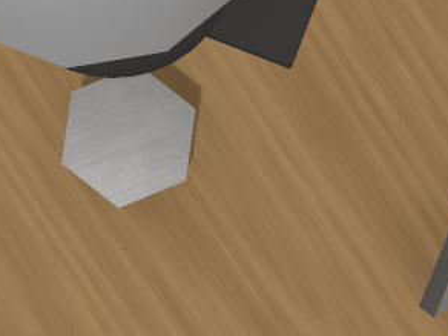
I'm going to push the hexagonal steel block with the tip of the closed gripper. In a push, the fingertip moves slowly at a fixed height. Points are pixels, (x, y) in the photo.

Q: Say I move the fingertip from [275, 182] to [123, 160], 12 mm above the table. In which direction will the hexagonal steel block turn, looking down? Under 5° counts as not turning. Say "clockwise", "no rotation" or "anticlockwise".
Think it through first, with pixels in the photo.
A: In the photo, it goes mostly left.
The center of mass is at [130, 136].
The push's line passes below the center of mass.
Pushing left, below the center of mass, turns it clockwise.
Answer: clockwise
